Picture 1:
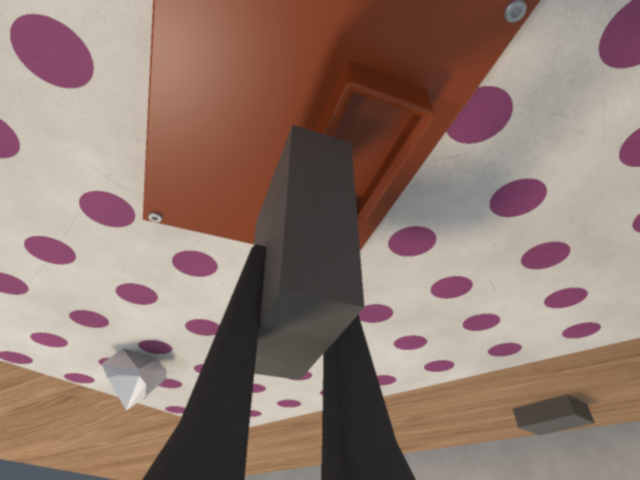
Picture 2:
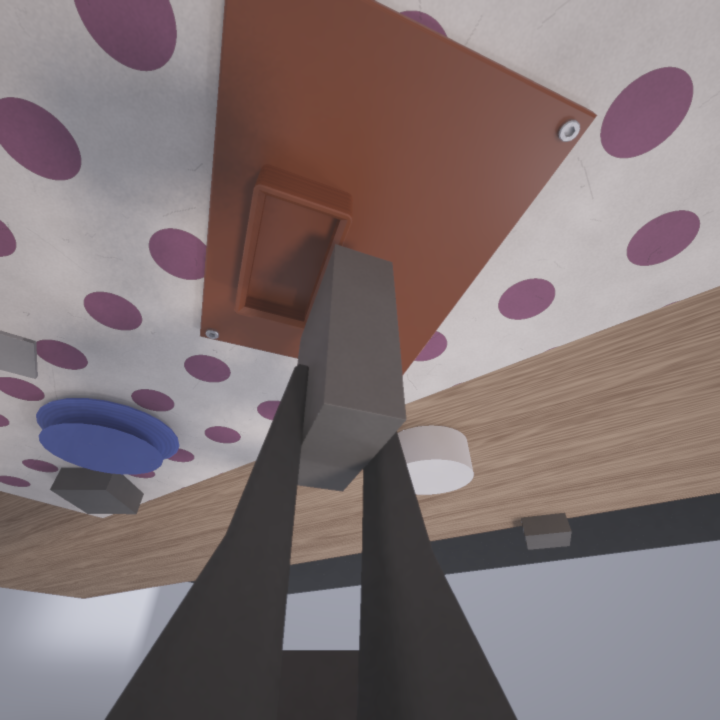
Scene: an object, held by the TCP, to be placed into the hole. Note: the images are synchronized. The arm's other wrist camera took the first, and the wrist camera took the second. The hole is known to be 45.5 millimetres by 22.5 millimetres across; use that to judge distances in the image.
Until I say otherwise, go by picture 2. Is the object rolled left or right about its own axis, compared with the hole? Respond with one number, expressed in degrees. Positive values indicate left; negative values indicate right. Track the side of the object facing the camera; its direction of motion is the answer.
0

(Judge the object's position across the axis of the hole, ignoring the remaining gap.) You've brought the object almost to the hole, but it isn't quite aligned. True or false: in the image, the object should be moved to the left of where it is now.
True

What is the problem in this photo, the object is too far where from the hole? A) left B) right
B
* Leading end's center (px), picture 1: (299, 185)
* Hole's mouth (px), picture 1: (357, 165)
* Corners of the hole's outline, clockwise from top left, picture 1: (354, 95), (423, 119), (359, 217), (303, 202)
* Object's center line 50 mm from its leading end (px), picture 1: (292, 335)
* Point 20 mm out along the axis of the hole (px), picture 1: (361, 208)
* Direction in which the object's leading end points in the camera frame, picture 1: [0.00, -0.77, 0.64]
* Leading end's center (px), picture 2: (342, 303)
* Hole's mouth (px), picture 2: (286, 271)
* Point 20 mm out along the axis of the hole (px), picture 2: (278, 312)
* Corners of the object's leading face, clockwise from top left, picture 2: (335, 243), (392, 262), (347, 349), (300, 338)
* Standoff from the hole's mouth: 13.0 mm
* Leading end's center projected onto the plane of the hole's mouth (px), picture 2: (343, 278)
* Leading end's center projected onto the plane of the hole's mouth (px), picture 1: (300, 158)
